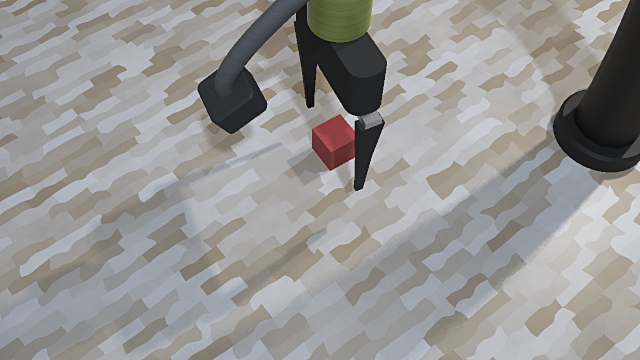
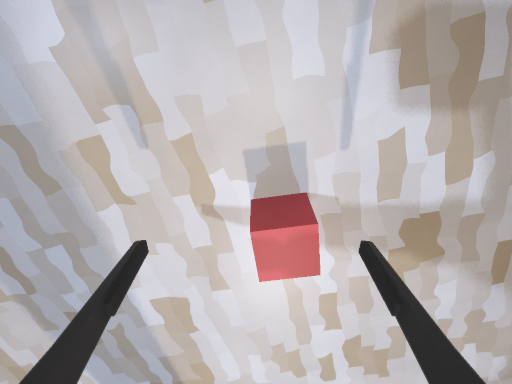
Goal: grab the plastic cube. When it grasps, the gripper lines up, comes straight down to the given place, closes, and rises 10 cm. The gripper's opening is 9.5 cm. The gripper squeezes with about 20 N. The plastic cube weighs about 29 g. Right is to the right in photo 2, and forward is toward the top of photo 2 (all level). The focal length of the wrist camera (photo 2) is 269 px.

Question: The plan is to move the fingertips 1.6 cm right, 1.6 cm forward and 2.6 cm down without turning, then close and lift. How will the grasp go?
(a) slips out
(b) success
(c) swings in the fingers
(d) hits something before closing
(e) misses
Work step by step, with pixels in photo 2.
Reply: Open fingertips: (192, 187) and (378, 187)
Their height above the table: 1.2 cm
Way in: clear.
Between the pads: nothing. They close 0.5 cm to the side of it.
Answer: e

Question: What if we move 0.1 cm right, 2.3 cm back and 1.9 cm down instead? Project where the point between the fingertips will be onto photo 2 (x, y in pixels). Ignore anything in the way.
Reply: (256, 256)
